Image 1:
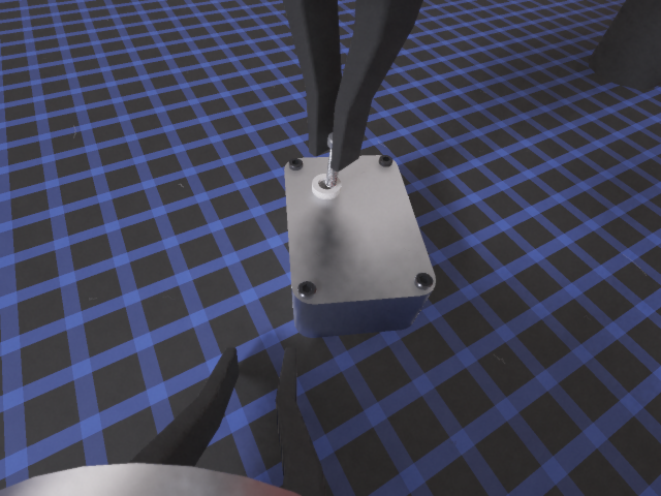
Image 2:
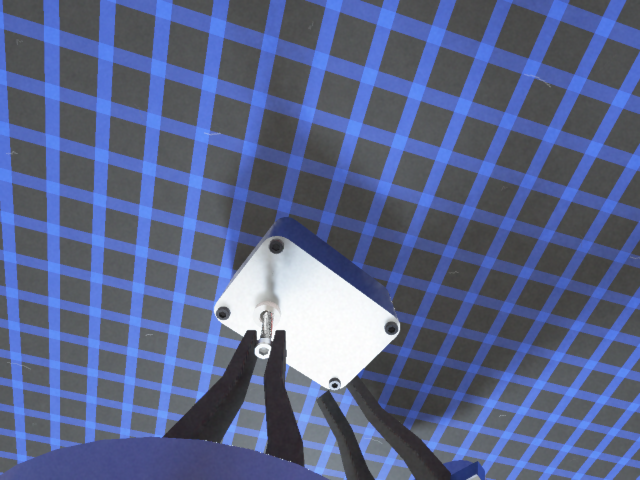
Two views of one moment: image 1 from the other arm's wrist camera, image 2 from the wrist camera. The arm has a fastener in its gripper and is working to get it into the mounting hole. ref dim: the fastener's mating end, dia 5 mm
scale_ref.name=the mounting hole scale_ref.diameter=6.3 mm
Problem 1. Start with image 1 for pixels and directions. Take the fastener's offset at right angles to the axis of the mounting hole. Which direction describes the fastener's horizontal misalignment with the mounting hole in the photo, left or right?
Right
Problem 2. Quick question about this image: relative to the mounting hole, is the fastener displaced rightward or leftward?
It's displaced rightward.
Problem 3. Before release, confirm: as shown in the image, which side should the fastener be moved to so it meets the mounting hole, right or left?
Left
